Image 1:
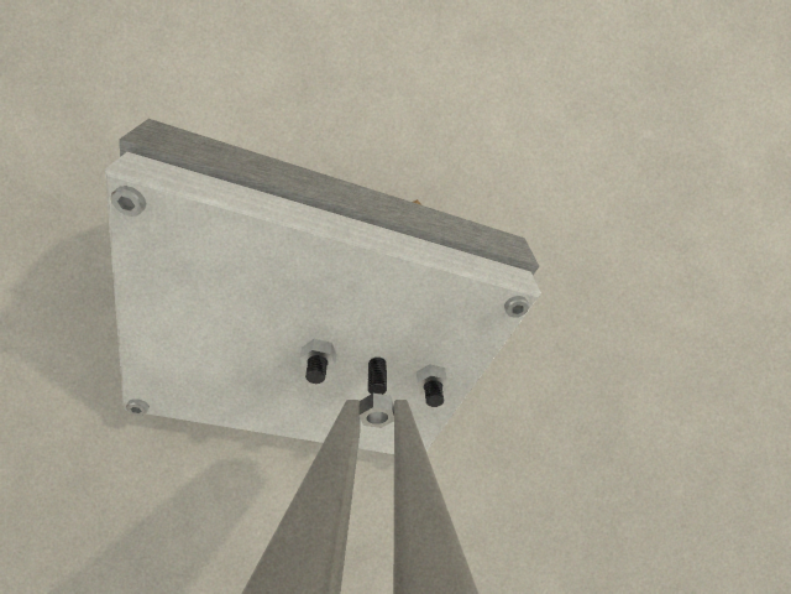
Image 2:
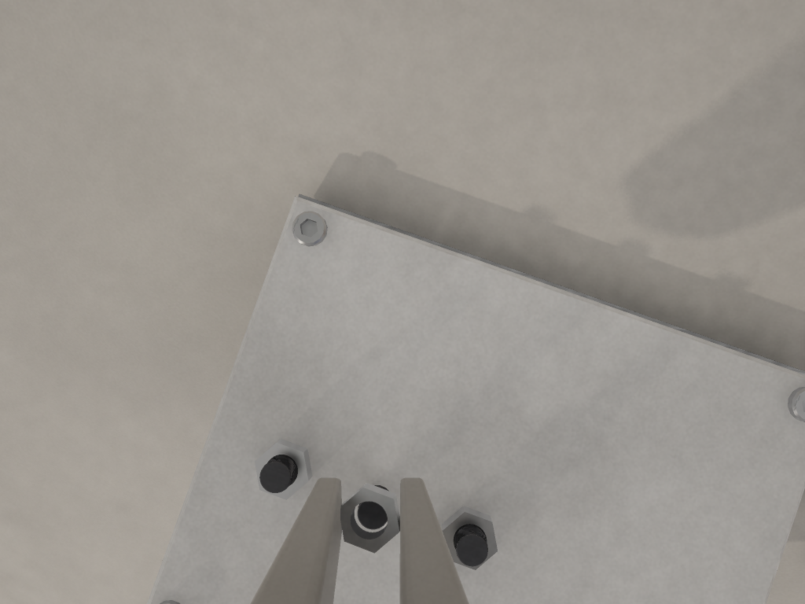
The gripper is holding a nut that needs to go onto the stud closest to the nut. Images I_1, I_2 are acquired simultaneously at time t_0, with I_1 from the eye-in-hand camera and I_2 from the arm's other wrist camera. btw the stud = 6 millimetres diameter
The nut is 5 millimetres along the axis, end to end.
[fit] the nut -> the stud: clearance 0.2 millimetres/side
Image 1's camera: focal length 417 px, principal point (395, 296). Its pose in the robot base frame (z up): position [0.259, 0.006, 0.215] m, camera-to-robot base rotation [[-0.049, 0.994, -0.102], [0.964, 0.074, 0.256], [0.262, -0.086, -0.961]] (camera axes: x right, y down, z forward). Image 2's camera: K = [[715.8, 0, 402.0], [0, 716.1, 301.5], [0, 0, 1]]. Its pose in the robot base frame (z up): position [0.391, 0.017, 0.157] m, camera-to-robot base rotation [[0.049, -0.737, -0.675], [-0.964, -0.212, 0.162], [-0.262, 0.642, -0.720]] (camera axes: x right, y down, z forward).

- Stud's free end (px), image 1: (377, 390)
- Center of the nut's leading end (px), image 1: (376, 403)
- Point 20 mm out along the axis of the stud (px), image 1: (377, 450)
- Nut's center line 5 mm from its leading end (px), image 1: (377, 417)
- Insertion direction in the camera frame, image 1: [-0.03, -0.63, 0.78]
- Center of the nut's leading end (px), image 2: (372, 513)
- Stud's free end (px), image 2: (372, 513)
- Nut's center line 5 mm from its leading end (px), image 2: (369, 520)
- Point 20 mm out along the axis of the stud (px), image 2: (363, 546)
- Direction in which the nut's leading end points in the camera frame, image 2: [0.07, 0.08, 0.99]
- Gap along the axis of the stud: 3.9 mm
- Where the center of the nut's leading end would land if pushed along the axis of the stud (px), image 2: (373, 508)
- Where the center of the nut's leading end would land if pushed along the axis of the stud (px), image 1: (376, 392)
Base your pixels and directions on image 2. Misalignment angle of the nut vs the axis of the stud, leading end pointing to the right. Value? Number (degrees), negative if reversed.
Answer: 2
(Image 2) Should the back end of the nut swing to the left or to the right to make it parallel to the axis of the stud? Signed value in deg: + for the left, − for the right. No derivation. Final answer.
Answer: -2
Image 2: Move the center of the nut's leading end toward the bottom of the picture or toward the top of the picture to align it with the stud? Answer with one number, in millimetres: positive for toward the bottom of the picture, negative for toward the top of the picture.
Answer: 1.0
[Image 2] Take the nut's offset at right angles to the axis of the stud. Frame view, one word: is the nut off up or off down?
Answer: up
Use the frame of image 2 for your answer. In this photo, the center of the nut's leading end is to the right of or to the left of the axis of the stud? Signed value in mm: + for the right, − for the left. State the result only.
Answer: 0.2
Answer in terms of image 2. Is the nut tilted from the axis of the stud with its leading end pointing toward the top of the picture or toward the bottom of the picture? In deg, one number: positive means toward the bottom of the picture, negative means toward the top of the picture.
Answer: 2
